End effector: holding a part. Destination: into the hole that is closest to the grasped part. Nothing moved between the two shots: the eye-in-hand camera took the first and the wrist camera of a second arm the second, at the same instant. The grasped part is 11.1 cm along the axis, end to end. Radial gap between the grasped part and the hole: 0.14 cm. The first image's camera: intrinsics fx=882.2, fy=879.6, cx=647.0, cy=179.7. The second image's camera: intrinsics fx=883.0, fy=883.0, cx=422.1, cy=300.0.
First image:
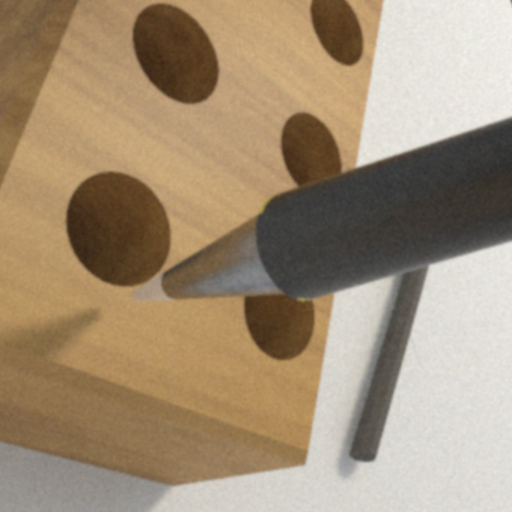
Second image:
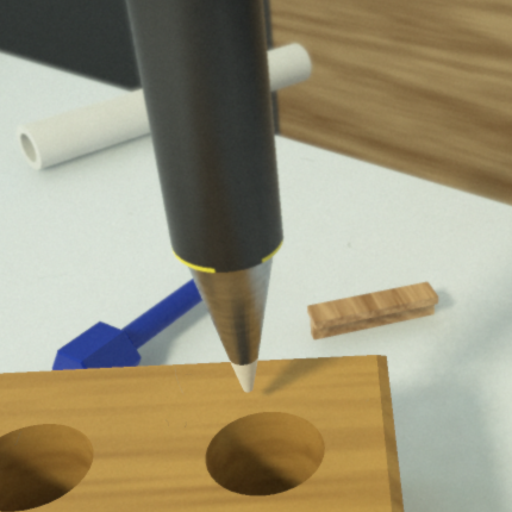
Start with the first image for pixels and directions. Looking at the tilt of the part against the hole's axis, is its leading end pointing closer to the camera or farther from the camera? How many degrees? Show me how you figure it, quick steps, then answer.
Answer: If it were straight, the part would be seen about 42° from end-on
It's seen about 44° from end-on
Its back end leans 44 - 42 = 2° farther from the camera, so its leading end points closer to the camera
So: closer, 2°
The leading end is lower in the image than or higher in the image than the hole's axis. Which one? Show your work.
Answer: Leading end at (135, 296), hole at (121, 228)
Gap along the axis ≈ 3.7 mm
Pushed straight in, it lands at (117, 300)
Its miss has a component of 68.6 px down in the image
Scale that way ≈ 6.39 px/mm
Offset = 68.6 / 6.39 = 10.7 mm
So: lower
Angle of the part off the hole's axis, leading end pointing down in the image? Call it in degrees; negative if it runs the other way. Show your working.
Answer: Leading end at (135, 296)
50 mm back along its center line: (414, 209)
If it were straight, that would be at (412, 228)
The difference has a component of 17.1 px up in the image
At about 7.26 px/mm, that's 17.1 / 7.26 = 2.4 mm
Its back end leans asin(2.4 / 50) = 3° that way, so its leading end points down in the image
So: 3
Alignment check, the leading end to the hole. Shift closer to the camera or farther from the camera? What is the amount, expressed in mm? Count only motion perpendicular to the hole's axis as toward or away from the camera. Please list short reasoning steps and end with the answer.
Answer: The first image: leading end at (135, 296), hole at (121, 228)
The second image: leading end at (248, 388), hole at (265, 451)
Let g be the gap along the axis, d the offset away from the first image's camera, and s the offset downward in the first image
s ≈ 10.7 mm
In the first image it looks -1.2 mm out along the axis: 0.67 g + 0.74 d - 0.04 s = -1.2
In the second image it looks 10.6 mm out along the axis: 0.72 g - 0.35 d + 0.6 s = 10.6
Solving: g = 3.7 mm, d = -4.4 mm
So: farther, 4.4 mm
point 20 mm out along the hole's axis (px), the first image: (220, 201)
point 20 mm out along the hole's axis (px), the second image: (254, 352)
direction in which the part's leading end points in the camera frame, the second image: [-0.03, 0.78, 0.62]
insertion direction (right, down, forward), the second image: [-0.02, 0.82, 0.57]
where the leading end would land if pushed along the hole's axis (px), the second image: (250, 405)
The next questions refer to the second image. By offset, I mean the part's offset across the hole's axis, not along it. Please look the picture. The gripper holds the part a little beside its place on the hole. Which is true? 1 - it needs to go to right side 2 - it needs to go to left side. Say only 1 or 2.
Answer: 1
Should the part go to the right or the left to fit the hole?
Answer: It should go to the right.
